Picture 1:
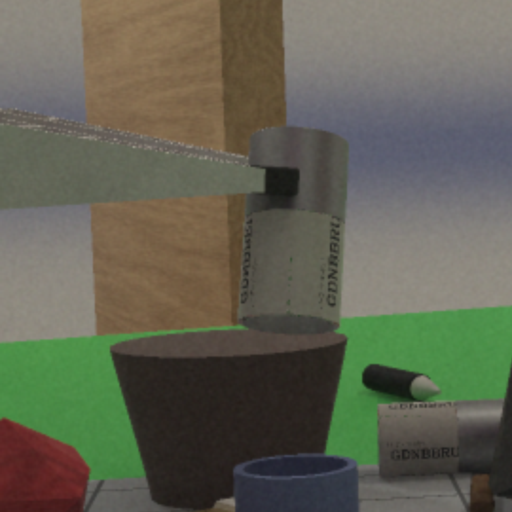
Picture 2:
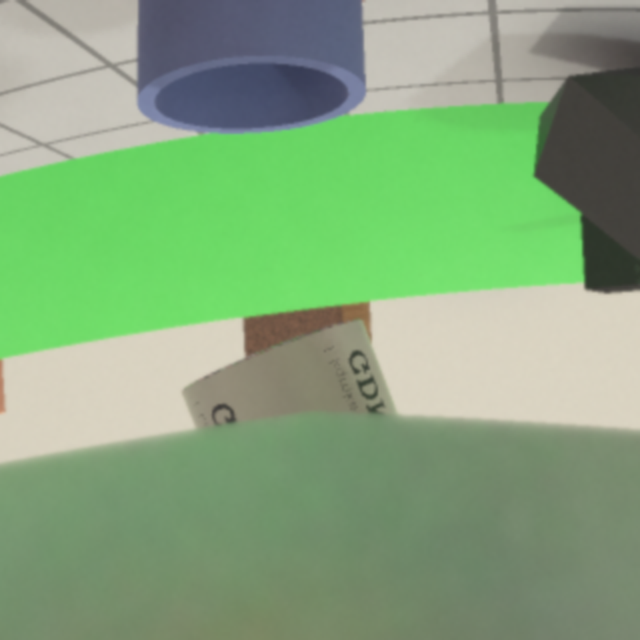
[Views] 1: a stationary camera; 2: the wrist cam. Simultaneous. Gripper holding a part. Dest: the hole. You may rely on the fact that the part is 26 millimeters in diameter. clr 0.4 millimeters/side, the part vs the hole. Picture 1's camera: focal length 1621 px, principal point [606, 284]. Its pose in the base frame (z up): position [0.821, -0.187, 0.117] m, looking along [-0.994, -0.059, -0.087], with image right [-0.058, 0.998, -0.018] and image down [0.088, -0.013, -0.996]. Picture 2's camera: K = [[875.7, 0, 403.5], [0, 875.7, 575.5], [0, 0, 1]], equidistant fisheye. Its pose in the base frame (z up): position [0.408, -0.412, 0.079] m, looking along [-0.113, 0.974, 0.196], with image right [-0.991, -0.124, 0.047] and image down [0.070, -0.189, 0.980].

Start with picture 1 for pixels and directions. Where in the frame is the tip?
[288, 325]

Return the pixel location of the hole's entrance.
[296, 466]

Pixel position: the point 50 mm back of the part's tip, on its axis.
[299, 141]

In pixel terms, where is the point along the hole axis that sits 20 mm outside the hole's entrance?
[293, 389]

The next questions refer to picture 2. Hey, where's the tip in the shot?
[270, 353]

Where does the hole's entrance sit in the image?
[251, 99]

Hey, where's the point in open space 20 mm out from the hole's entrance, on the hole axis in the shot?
[255, 235]

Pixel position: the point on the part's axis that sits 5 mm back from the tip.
[283, 387]

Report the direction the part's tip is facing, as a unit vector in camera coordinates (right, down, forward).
[-0.35, -0.91, -0.23]

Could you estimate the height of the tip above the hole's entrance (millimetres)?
36.5 mm

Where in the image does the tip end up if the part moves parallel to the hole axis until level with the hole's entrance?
[260, 96]

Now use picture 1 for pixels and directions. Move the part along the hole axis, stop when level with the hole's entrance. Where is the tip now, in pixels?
[293, 465]

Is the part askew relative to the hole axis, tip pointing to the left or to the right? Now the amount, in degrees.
Left, 5°

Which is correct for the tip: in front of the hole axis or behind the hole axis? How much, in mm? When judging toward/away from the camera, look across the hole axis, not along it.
Behind, 1.5 mm

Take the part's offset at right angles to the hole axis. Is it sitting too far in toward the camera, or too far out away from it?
Too far out away from it

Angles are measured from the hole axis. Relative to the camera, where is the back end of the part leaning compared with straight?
Away from the camera

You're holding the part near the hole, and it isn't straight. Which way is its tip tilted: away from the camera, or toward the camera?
toward
